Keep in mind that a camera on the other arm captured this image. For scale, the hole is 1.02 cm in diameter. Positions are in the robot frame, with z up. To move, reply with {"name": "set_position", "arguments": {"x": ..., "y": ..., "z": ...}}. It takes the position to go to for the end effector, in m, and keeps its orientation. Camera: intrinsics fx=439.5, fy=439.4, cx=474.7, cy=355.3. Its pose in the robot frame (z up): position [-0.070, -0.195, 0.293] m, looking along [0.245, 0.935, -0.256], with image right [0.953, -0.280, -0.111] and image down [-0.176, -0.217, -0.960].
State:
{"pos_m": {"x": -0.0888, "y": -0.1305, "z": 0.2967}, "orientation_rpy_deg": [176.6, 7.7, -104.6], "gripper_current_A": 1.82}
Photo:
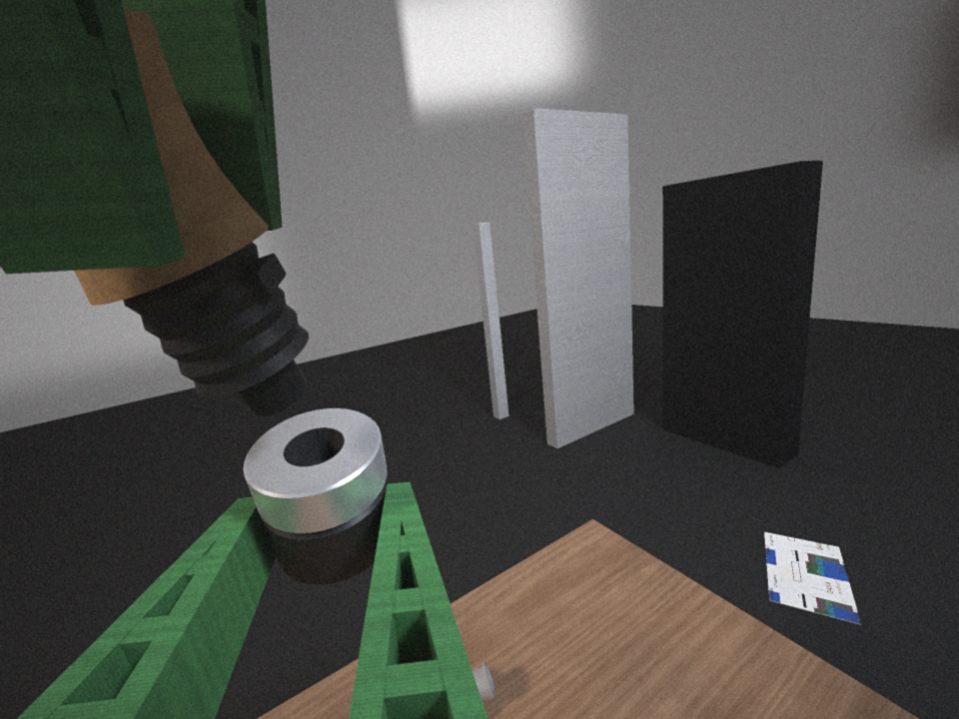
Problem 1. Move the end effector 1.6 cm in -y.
{"name": "set_position", "arguments": {"x": -0.0888, "y": -0.1465, "z": 0.2967}}

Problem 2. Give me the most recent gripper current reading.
1.82 A
